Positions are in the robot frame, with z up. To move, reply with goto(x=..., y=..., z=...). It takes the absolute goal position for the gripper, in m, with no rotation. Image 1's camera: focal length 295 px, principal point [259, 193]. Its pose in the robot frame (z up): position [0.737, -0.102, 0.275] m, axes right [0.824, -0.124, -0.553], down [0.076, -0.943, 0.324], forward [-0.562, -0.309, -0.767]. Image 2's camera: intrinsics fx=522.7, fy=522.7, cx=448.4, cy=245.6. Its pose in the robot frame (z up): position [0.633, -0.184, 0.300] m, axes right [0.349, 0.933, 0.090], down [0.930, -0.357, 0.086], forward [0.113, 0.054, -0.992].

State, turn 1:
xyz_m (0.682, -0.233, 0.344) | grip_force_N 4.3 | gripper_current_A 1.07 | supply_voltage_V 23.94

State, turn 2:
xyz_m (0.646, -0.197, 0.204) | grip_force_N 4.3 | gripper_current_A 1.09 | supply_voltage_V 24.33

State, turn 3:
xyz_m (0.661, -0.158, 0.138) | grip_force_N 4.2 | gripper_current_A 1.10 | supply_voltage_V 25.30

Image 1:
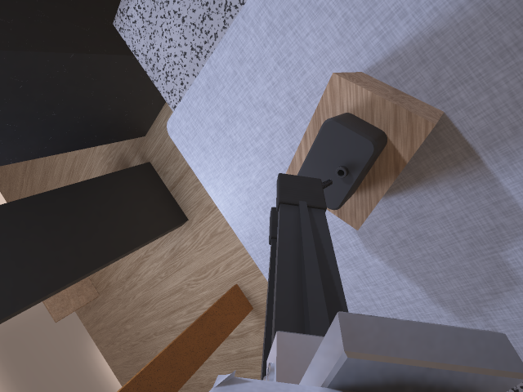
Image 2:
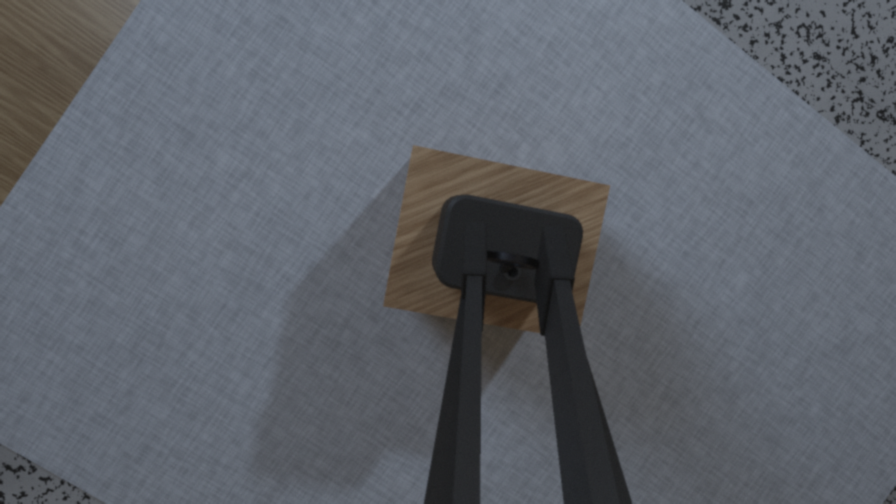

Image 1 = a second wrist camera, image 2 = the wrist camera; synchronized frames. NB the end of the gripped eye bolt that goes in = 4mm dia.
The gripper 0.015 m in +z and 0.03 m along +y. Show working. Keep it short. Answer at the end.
Now at (0.661, -0.158, 0.138)
Move by (0.000, 0.030, 0.015)
x: 0.661 + 0.000 = 0.661
y: -0.158 + 0.030 = -0.128
z: 0.138 + 0.015 = 0.153
So: goto(x=0.661, y=-0.128, z=0.153)
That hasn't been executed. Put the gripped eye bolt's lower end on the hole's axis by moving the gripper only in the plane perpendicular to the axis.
goto(x=0.665, y=-0.154, z=0.138)
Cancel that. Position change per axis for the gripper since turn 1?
(-0.021, 0.075, -0.206)
